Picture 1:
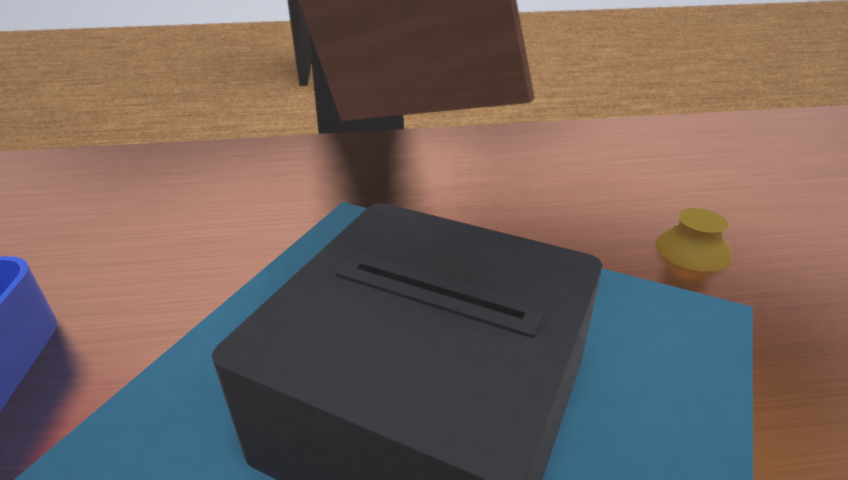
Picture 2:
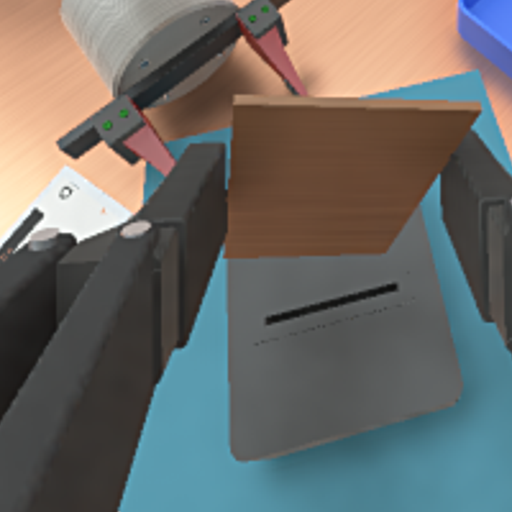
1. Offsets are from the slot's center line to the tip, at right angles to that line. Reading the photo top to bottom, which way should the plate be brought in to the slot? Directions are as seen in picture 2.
Toward the bottom

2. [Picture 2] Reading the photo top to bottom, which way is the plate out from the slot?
Toward the top

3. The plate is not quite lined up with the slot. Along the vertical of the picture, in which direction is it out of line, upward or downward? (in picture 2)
Upward

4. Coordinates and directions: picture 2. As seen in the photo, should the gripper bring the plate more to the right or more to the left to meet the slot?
It should bring it more to the right.

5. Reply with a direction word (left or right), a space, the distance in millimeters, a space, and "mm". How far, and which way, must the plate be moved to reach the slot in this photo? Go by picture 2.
right 1.1 mm

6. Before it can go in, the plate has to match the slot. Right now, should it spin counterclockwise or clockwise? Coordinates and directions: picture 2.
counterclockwise

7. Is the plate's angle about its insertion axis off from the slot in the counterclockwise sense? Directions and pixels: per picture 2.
No.

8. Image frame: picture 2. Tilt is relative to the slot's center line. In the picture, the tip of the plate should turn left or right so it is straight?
right

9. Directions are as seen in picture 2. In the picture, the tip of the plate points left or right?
left

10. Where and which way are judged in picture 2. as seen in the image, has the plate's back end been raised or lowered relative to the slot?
it's been raised.
